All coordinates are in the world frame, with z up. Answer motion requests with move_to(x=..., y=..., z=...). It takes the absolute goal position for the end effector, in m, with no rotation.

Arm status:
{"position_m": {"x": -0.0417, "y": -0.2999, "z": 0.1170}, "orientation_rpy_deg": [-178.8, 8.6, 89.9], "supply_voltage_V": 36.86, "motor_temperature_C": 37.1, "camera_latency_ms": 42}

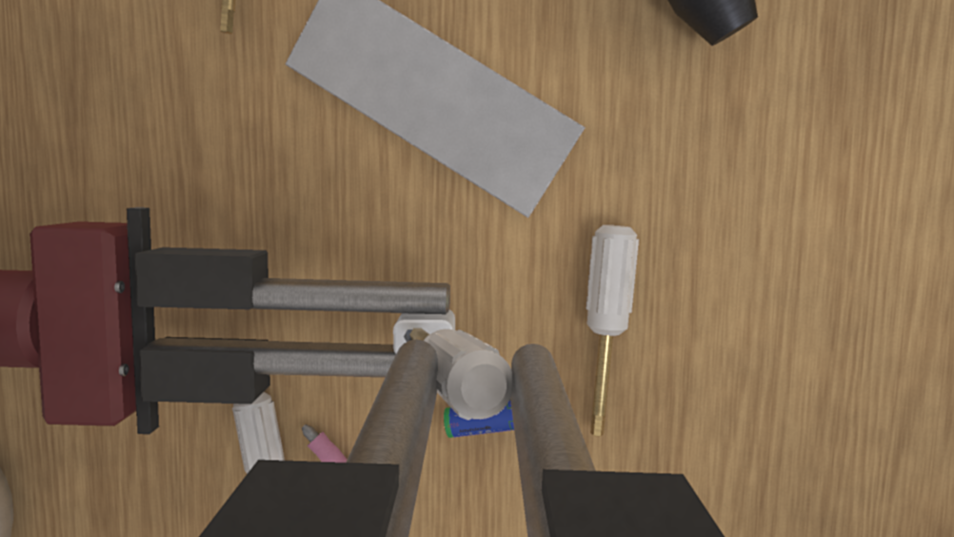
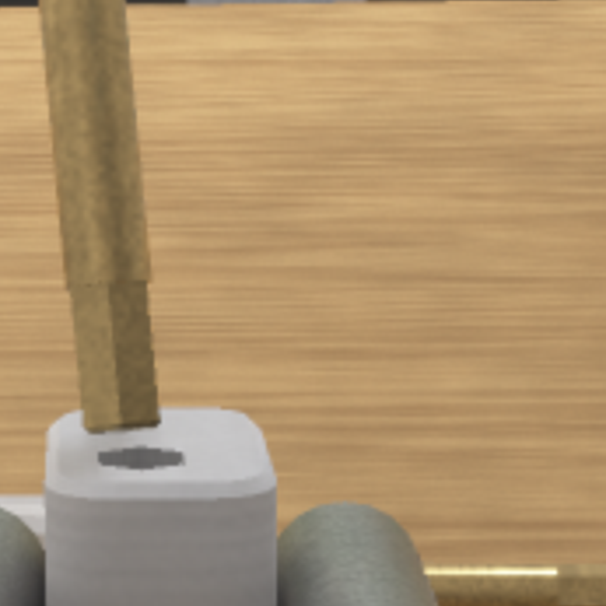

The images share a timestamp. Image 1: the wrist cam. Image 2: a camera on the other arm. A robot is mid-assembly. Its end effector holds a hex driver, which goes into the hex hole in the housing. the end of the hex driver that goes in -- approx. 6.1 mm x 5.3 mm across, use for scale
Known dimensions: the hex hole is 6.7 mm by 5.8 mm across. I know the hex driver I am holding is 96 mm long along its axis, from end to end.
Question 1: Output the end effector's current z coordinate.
0.1170 m
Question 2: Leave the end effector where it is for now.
move_to(x=-0.0417, y=-0.2999, z=0.1170)
